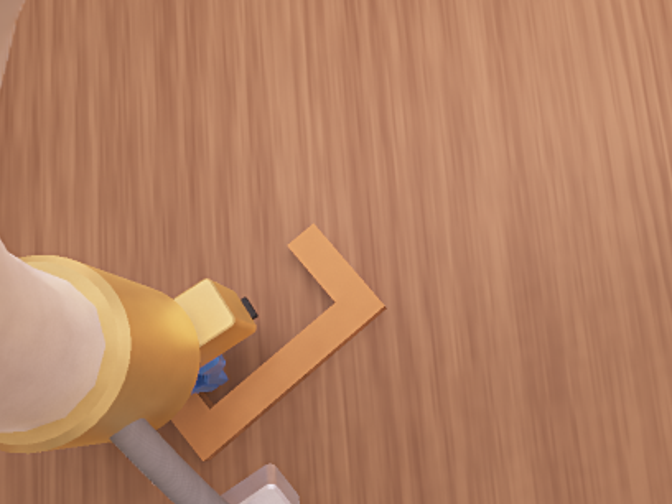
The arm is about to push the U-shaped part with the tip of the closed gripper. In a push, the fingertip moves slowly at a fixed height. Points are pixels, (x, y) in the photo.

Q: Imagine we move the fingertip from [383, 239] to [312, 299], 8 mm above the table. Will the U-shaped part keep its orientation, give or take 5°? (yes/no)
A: yes
